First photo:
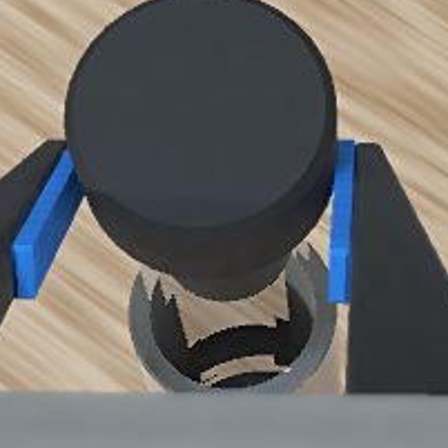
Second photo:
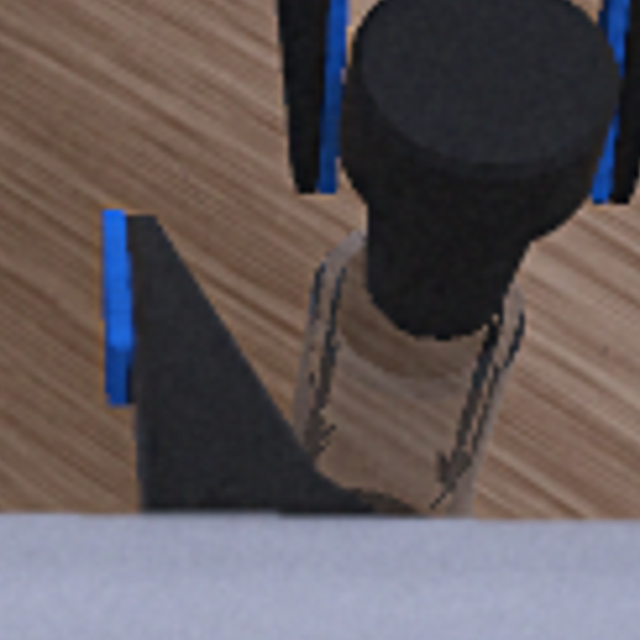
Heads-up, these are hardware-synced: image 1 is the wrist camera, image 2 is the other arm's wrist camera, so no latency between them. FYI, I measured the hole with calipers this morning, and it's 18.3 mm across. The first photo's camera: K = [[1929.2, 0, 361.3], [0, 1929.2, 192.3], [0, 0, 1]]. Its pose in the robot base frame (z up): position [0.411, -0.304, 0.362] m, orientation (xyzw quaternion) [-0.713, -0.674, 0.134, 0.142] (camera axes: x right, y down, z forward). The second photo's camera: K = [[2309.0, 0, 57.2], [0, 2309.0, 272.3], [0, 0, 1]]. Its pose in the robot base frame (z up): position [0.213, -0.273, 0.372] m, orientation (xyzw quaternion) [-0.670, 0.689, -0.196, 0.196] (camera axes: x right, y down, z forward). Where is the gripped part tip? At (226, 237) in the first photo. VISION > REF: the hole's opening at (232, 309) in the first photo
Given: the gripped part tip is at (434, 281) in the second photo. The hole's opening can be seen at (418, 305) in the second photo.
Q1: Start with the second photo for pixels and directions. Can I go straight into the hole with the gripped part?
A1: Not yet. Shift the gripped part 1.1 mm left and 4.0 mm away from the camera. Then push it straight in.
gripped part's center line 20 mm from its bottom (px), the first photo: (212, 168)
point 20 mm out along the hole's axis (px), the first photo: (220, 244)
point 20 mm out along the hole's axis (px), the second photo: (443, 201)
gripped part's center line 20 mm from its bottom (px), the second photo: (462, 164)
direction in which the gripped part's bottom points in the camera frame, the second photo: [0.00, 0.56, 0.83]
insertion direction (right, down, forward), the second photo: [0.01, 0.53, 0.85]
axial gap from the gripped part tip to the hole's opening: 11.4 mm
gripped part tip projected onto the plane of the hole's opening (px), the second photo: (420, 338)
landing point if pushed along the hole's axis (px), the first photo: (232, 274)
